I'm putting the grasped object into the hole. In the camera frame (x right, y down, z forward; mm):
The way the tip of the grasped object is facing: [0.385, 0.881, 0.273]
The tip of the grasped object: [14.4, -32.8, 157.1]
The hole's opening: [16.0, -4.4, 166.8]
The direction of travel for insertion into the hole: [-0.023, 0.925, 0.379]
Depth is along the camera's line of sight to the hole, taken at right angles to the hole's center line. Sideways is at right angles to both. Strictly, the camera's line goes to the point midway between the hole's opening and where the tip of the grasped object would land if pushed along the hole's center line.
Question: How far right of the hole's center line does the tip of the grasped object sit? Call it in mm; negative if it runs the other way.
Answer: -2.5
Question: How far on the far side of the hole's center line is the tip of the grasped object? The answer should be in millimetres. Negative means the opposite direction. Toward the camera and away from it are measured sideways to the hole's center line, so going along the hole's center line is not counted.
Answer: 1.5
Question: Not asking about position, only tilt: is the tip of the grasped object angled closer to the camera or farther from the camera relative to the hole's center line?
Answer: Closer
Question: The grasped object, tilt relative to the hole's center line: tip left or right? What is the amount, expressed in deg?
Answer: Right, 24 deg
